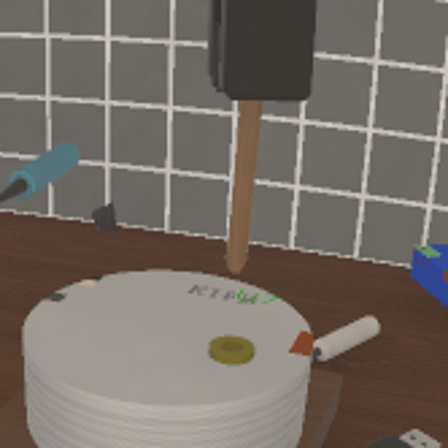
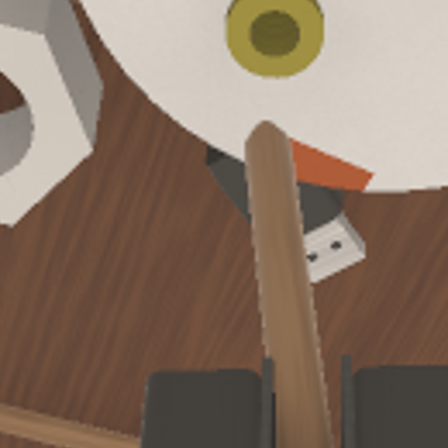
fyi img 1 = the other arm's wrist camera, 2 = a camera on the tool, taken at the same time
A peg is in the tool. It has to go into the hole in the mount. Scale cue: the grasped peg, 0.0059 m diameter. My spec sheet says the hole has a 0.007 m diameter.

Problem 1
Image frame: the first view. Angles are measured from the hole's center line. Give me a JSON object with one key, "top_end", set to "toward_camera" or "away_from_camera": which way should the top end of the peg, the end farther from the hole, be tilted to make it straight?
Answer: {"top_end": "toward_camera"}

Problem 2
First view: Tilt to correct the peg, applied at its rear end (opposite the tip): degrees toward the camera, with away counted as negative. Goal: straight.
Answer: 6°

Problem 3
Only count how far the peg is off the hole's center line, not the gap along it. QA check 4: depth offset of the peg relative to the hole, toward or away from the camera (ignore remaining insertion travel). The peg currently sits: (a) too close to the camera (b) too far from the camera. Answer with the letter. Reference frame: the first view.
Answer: a

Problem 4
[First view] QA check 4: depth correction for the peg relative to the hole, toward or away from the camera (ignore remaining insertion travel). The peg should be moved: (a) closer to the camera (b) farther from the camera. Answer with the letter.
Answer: b

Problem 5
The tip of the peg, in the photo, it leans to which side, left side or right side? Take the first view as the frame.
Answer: left

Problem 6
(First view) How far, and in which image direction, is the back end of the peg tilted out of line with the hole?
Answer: 2° to the right
